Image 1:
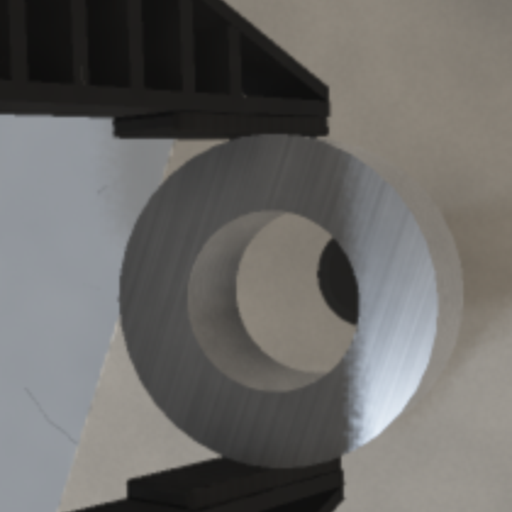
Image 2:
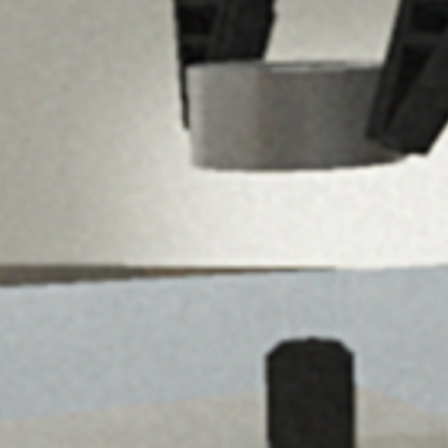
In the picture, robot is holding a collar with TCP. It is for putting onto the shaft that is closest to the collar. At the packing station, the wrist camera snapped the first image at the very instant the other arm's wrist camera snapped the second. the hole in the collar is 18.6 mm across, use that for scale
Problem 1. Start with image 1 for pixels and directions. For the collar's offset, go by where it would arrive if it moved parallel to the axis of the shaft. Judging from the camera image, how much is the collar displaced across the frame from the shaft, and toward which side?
1.0 mm toward the right
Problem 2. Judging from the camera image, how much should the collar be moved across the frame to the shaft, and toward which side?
1.0 mm toward the left
